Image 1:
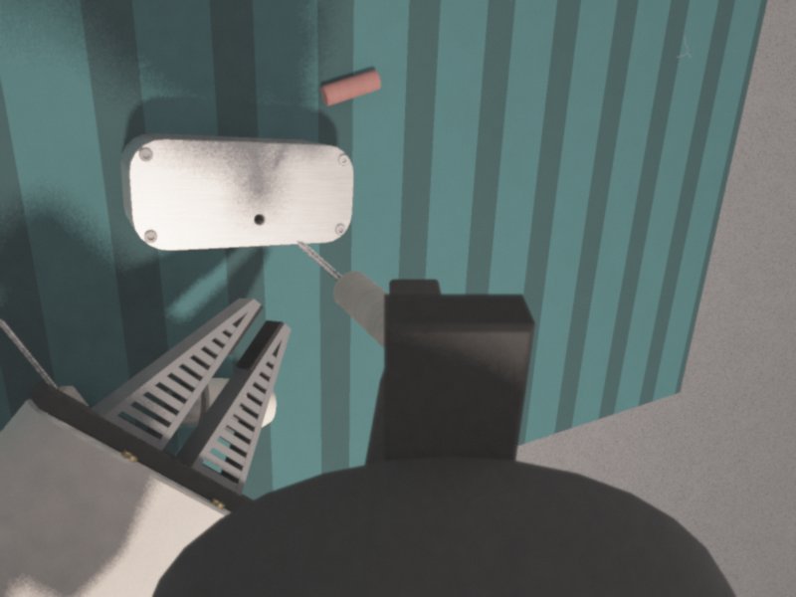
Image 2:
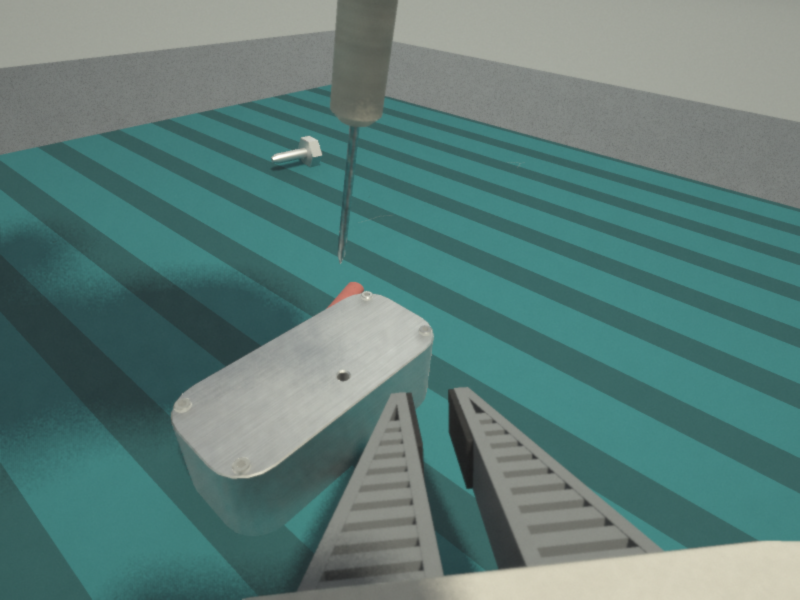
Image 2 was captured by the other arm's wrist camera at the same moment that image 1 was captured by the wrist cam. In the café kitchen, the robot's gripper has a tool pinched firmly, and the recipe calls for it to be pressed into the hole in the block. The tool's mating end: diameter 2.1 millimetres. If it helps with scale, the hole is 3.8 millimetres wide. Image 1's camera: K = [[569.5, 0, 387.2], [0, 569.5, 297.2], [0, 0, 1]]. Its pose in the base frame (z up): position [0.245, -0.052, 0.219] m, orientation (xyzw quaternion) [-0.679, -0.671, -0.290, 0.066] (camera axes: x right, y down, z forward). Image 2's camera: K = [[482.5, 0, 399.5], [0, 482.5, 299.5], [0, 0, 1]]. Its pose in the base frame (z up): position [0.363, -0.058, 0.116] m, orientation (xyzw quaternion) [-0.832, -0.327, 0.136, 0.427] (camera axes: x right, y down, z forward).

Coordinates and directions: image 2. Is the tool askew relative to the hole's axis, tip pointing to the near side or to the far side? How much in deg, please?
Far side, 4.1 degrees
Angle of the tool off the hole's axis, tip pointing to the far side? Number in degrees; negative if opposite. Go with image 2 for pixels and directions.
4.1
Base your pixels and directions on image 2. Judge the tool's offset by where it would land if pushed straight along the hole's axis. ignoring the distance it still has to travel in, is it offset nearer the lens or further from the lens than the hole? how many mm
further from the lens, 0.7 mm
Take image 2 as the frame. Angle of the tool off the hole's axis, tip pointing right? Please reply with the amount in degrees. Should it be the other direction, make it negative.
-5.9
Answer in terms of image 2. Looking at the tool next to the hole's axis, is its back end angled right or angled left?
Right
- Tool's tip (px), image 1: x=297, y=241
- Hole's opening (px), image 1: x=259, y=219
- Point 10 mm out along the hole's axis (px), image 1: x=267, y=224
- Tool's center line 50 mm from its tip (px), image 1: x=371, y=306
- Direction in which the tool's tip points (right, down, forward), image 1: [-0.50, -0.41, 0.77]
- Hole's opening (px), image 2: x=343, y=375
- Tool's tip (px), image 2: x=340, y=263
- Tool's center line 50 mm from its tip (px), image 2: x=362, y=50
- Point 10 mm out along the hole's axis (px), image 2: x=342, y=351
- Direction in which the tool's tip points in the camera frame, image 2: [-0.16, 0.75, 0.64]
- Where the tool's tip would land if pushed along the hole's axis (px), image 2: x=343, y=373
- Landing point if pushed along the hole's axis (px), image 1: x=260, y=218
